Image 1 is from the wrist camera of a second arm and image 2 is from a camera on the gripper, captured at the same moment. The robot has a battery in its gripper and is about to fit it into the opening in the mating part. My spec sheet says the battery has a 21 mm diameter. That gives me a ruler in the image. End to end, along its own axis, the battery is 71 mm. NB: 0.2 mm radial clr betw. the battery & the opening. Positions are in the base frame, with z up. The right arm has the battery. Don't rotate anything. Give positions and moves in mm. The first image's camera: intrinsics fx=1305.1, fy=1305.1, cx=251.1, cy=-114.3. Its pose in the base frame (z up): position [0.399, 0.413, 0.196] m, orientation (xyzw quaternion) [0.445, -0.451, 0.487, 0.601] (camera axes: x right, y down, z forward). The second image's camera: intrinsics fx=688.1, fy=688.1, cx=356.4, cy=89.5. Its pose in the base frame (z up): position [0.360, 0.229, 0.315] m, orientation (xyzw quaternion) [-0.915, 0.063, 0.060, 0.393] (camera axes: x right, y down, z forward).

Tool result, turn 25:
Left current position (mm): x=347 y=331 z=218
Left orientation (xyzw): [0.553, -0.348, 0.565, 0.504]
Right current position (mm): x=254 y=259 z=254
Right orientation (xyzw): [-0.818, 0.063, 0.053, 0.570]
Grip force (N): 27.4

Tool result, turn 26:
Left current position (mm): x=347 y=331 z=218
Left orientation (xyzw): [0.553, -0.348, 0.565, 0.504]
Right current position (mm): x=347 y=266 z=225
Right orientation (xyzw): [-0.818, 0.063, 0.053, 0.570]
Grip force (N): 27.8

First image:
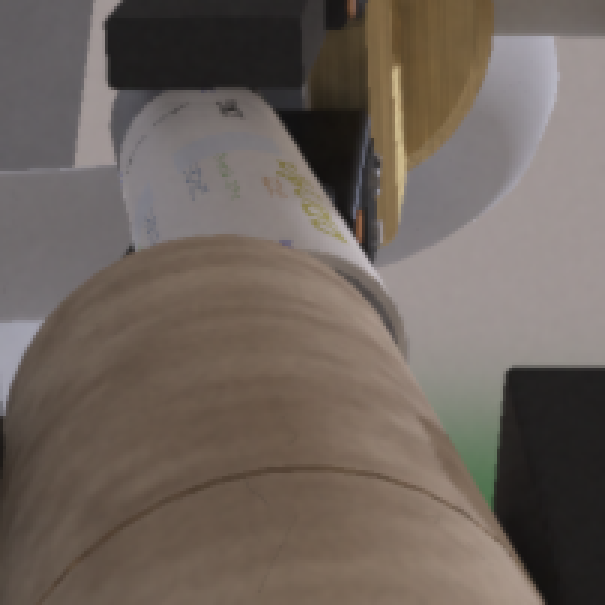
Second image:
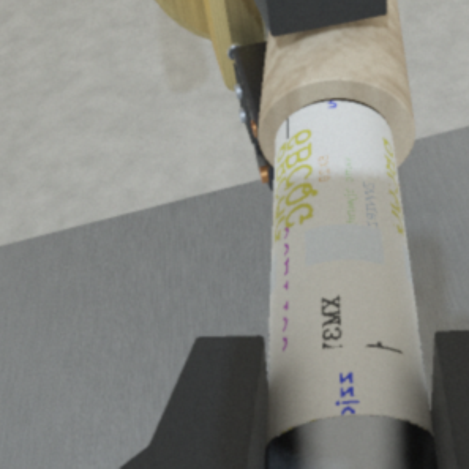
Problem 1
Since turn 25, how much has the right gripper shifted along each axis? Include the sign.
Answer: x=93 y=7 z=-29
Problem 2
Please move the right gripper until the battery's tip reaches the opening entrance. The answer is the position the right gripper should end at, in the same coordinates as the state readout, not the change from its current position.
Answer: x=346 y=274 z=217
